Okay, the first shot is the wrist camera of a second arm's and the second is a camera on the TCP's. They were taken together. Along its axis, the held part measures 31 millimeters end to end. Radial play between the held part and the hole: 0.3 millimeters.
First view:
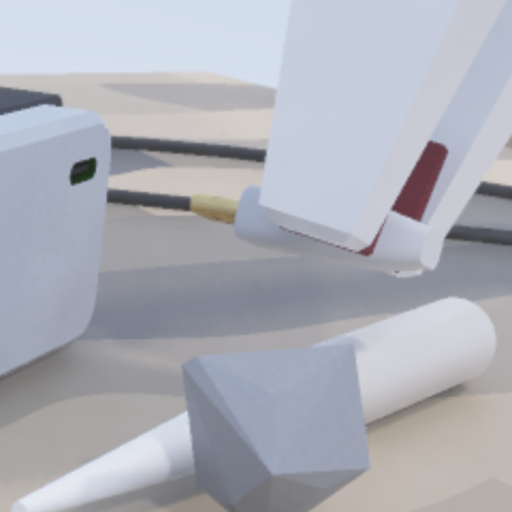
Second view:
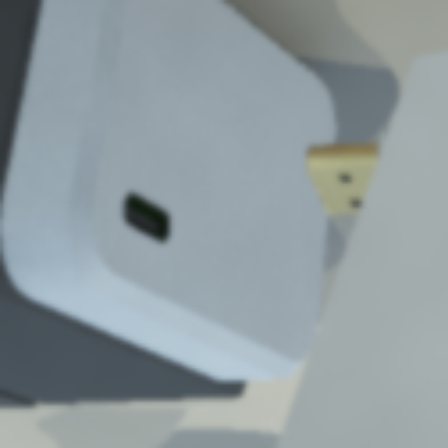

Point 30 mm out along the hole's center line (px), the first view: [302, 205]
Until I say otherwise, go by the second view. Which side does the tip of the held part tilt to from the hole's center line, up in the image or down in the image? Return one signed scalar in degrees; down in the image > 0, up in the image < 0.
-2
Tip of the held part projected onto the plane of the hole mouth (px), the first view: [82, 187]
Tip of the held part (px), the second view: [317, 180]
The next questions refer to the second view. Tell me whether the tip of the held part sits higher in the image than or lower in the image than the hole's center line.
Higher
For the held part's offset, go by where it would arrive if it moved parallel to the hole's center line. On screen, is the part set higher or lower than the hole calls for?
higher
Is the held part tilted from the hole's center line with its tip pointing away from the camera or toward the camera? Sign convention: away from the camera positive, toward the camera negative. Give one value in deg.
-6
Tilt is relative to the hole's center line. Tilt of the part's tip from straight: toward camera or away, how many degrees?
Toward, 6°
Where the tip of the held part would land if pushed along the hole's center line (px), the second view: [150, 192]
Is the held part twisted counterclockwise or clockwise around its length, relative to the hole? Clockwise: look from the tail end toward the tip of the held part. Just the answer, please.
Clockwise
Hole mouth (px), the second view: [147, 217]
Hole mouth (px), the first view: [83, 171]
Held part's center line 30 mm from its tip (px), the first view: [426, 247]
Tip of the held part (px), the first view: [202, 206]
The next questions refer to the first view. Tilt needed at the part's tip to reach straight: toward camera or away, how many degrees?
Toward, 6°
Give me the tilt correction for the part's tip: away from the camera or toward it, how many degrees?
Toward the camera, 6°
